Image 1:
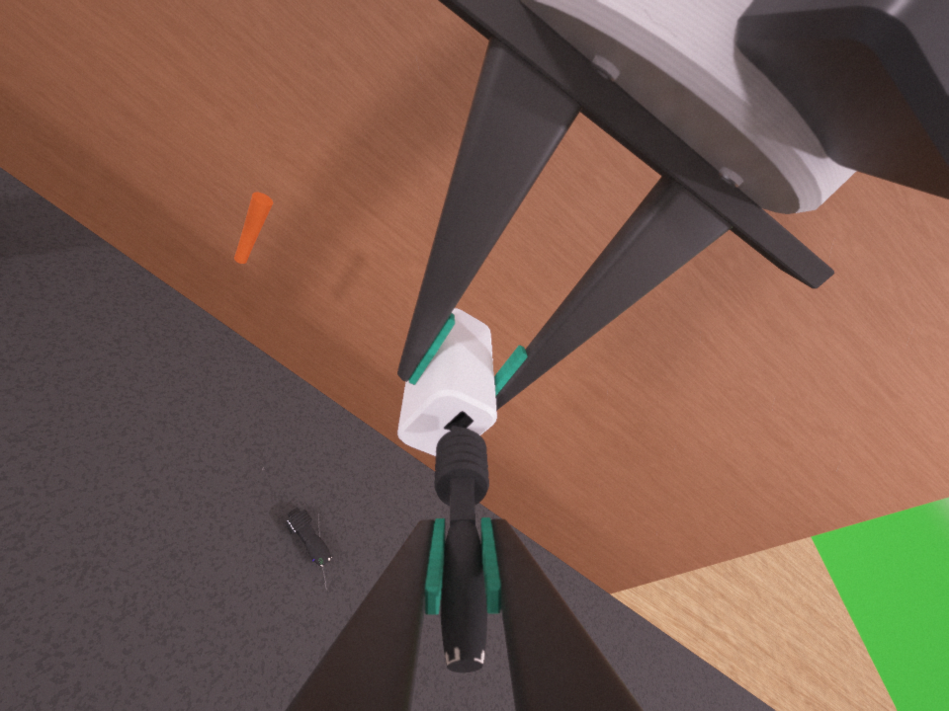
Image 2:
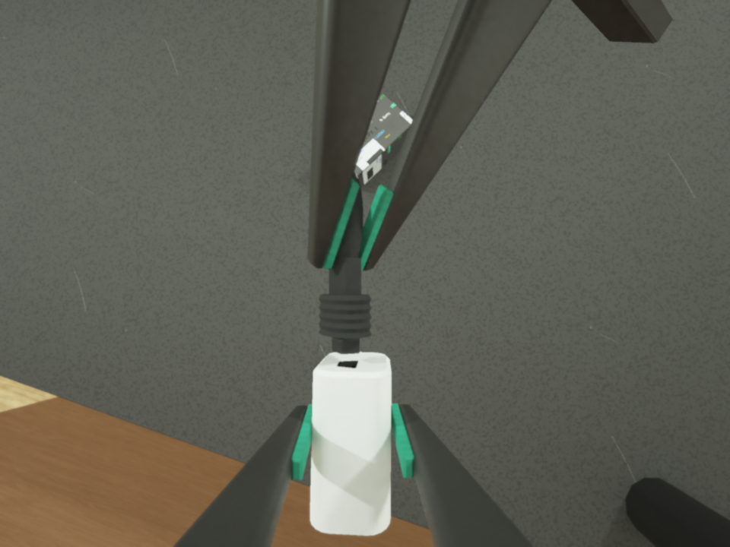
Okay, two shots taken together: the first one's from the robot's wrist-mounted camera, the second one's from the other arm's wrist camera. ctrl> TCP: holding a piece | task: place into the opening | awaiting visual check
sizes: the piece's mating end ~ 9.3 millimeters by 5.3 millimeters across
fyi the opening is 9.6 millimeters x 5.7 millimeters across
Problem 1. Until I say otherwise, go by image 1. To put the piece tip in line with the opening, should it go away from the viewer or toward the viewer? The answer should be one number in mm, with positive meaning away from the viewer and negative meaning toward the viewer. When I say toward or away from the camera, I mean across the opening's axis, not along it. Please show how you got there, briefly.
Image 1: leading end at (461, 435), opening at (459, 423)
Image 2: leading end at (344, 351), opening at (347, 364)
Let g be the gap along the axis, d the offset away from image 1's camera, and s the offset to the right in image 1
s ≈ 0.4 mm
In image 1 it looks 3.5 mm out along the axis: 0.78 g + 0.63 d = 3.5
In image 2 it looks 3.5 mm out along the axis: 0.97 g + 0.2 d - 0.11 s = 3.5
Solving: g = 3.4 mm, d = 1.4 mm
Answer: -1.4

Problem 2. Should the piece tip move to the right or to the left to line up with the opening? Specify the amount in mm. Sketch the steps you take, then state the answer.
Leading end at (461, 435), opening at (459, 423)
Gap along the axis ≈ 3.3 mm
Pushed straight in, it lands at (461, 426)
Its miss has a component of 1.3 px to the right
Scale that way ≈ 3.55 px/mm
Offset = 1.3 / 3.55 = 0.4 mm
Answer: left, 0.4 mm

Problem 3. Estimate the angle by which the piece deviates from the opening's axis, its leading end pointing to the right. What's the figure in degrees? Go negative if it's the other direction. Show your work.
Leading end at (461, 435)
50 mm back along its center line: (464, 659)
If it were straight, that would be at (458, 660)
The difference has a component of 6.8 px to the right
At about 5.54 px/mm, that's 6.8 / 5.54 = 1.2 mm
Its tail end leans asin(1.2 / 50) = 1° that way, so its leading end points to the left
Answer: -1

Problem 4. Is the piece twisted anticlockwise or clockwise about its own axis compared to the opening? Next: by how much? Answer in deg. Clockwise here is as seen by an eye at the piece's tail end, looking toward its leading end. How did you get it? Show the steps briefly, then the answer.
Across its leading end, its midline runs from (451, 436) to (470, 435)
Matched to the opening, that would run from (453, 432) to (468, 439)
So it's rolled about 35° anticlockwise
Answer: anticlockwise, 35°

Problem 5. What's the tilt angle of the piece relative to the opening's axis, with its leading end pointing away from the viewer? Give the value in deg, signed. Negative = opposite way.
1

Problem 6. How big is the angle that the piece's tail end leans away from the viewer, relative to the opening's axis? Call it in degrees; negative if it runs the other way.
-1
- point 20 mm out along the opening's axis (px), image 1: (458, 488)
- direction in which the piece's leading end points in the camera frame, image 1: [-0.04, -0.65, 0.76]
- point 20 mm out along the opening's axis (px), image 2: (348, 293)
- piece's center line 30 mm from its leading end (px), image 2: (344, 247)
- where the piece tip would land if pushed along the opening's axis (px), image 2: (344, 363)

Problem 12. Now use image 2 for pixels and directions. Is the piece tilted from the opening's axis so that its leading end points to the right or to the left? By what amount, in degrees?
right, 1°

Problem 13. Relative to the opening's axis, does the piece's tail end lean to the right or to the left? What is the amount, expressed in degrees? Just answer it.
left, 1°
